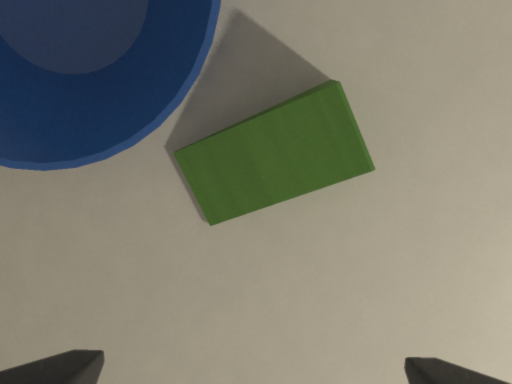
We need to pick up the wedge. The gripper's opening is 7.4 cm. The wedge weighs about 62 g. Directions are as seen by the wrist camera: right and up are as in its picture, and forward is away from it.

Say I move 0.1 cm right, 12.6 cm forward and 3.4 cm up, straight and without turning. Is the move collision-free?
Yes.

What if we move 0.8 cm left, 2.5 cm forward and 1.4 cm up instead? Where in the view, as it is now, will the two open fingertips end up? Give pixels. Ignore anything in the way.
[103, 280] and [352, 285]

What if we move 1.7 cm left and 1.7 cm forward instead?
[63, 336] and [326, 342]

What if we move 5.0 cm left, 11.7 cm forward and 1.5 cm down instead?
[76, 305] and [228, 309]

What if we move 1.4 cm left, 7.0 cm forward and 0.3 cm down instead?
[125, 304] and [314, 308]
